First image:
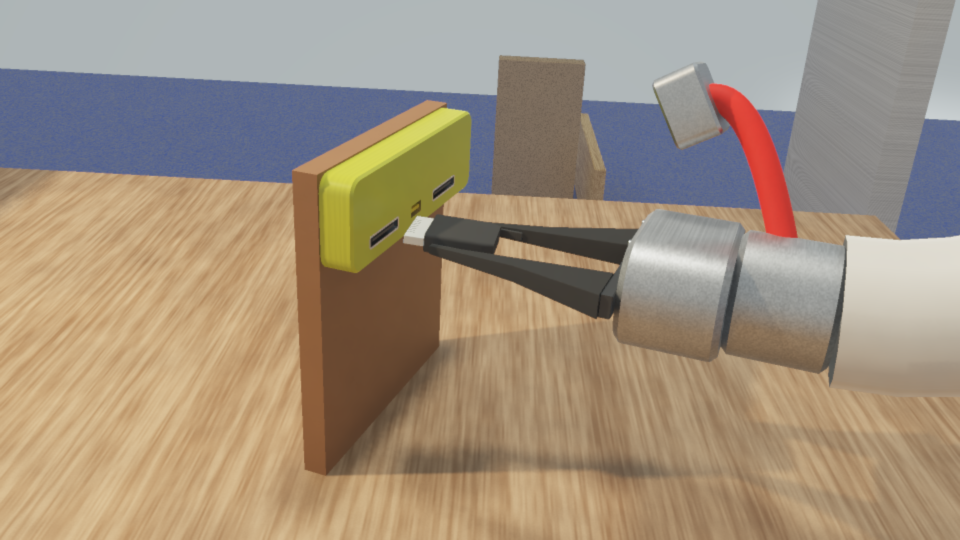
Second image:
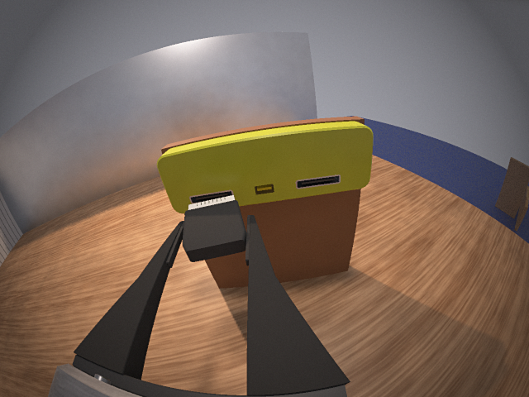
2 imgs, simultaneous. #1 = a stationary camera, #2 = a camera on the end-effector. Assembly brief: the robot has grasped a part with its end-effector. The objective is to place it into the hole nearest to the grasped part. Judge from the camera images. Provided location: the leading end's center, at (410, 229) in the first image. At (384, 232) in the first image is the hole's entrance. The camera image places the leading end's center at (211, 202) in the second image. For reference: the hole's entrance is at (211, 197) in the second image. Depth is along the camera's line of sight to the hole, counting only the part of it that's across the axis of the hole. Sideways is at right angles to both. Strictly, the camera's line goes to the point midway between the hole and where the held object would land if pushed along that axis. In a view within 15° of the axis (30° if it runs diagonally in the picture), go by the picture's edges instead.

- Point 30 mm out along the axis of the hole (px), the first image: (436, 242)
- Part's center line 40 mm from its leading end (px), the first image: (484, 240)
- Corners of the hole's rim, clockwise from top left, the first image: (370, 238), (398, 217), (397, 226), (370, 248)
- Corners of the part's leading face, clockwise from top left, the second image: (188, 204), (233, 194), (234, 200), (190, 210)
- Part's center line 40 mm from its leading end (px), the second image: (215, 242)
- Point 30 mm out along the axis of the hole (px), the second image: (202, 221)
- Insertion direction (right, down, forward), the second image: [-0.04, -0.51, 0.86]
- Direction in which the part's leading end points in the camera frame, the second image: [-0.25, -0.52, 0.82]
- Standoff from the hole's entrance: 13.3 mm
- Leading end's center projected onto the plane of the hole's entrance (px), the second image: (214, 193)
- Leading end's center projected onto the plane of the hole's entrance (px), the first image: (387, 224)
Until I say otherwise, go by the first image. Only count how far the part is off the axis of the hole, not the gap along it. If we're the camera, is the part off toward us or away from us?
away from us
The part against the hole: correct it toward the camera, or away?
toward the camera
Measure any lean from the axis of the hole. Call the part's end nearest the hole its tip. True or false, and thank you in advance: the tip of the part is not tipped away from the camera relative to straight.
True
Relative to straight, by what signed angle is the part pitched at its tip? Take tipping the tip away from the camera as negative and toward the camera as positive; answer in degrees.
+12°
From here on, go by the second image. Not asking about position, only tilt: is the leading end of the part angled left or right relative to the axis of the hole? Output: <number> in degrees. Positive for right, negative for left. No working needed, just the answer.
-12
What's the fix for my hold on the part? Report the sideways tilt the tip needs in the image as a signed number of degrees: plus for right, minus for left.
12°
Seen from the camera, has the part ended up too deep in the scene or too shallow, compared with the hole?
Too shallow
